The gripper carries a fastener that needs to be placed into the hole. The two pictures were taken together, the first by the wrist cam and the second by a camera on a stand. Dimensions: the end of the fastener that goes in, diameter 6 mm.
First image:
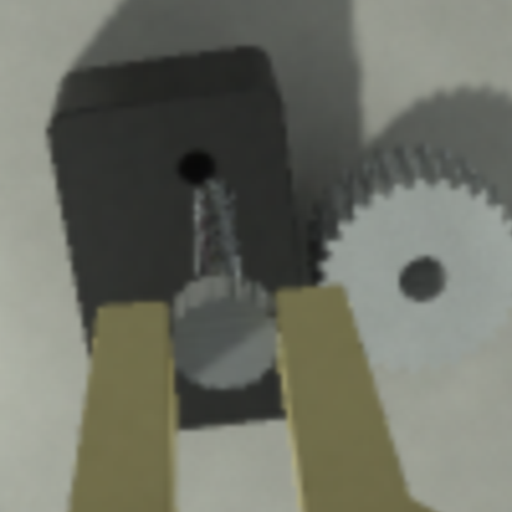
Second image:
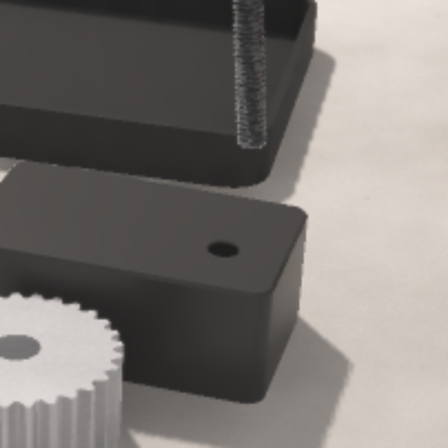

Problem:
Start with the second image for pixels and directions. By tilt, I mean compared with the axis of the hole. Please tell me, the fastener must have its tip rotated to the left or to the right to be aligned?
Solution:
To the left.
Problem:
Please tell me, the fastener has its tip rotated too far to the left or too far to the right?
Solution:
Too far to the right.
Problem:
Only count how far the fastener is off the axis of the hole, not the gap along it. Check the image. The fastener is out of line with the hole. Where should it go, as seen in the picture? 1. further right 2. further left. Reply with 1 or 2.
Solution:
2
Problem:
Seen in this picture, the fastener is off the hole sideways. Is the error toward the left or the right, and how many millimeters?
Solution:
Toward the right, 4.3 mm
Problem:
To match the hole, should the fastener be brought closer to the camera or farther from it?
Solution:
Farther
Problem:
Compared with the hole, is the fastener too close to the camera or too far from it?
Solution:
Too close
